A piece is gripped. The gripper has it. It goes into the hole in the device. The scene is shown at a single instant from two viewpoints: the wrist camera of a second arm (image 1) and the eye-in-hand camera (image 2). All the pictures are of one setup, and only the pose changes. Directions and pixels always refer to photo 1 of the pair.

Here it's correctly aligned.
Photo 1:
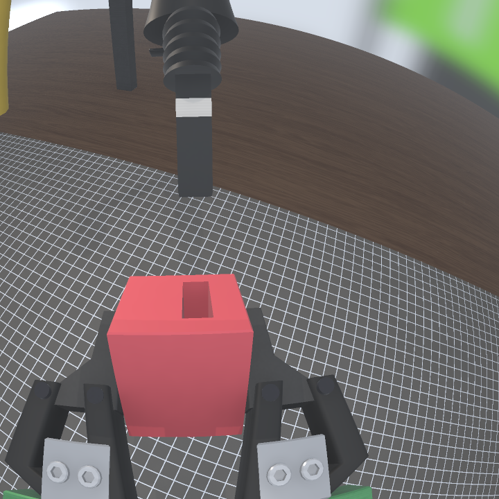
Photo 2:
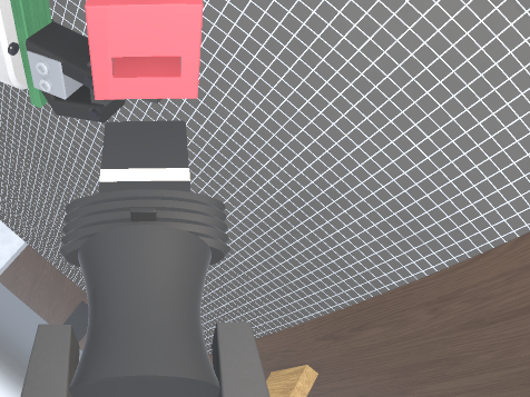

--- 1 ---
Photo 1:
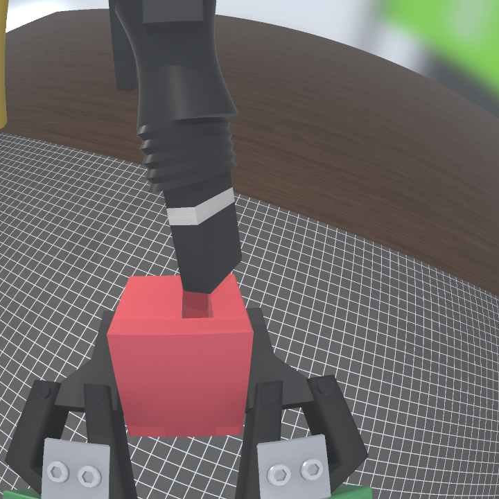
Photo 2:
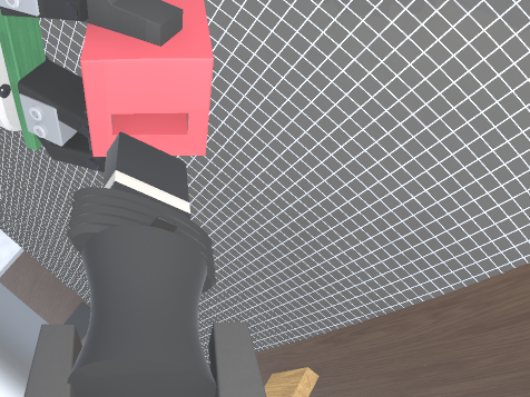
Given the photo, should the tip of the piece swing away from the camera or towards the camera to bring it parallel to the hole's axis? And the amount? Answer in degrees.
0°
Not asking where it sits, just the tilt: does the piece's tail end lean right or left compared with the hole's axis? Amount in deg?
left, 9°
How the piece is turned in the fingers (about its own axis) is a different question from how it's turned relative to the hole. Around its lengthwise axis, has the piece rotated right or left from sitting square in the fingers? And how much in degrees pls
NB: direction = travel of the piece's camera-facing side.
left, 31°
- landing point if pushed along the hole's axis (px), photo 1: [215, 299]
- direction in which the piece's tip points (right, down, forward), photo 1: [0.17, 0.93, 0.33]

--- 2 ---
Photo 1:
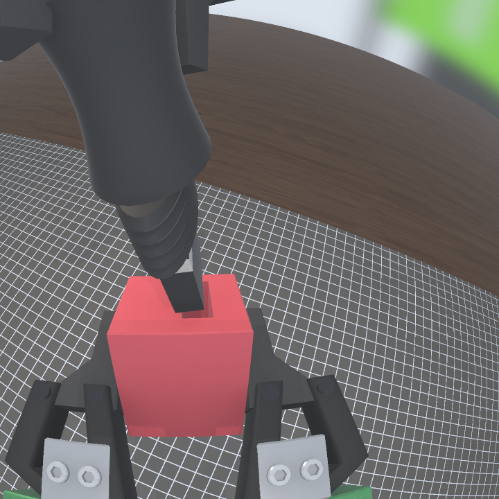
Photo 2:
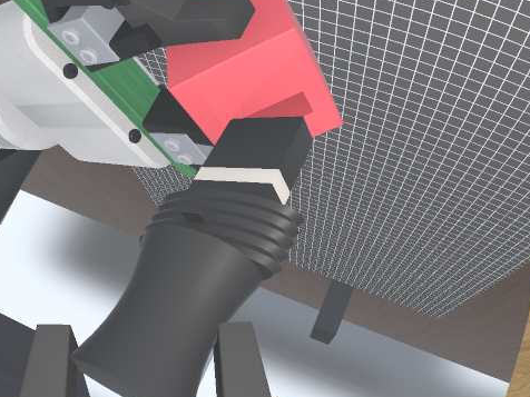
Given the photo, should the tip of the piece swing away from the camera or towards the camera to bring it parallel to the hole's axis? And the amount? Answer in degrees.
towards, 30°
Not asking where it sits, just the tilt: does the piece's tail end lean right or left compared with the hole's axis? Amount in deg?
left, 9°
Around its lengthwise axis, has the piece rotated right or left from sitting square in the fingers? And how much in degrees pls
right, 33°
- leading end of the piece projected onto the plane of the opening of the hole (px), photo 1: [189, 297]
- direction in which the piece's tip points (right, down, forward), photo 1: [0.18, 0.64, 0.75]

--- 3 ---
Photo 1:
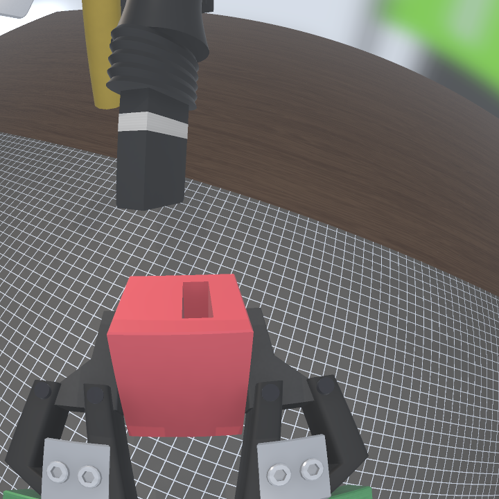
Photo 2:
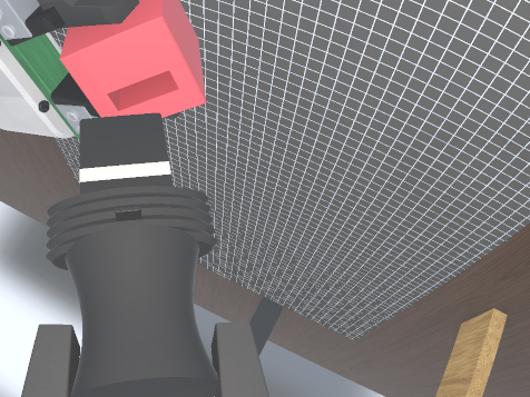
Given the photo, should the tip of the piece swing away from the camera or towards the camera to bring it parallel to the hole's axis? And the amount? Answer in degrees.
away, 4°
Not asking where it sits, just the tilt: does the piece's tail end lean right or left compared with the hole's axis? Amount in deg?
right, 5°
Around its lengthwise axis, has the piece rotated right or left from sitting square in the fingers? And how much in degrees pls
0°
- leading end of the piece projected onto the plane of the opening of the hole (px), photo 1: [159, 300]
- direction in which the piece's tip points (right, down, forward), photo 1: [-0.05, 0.96, 0.26]
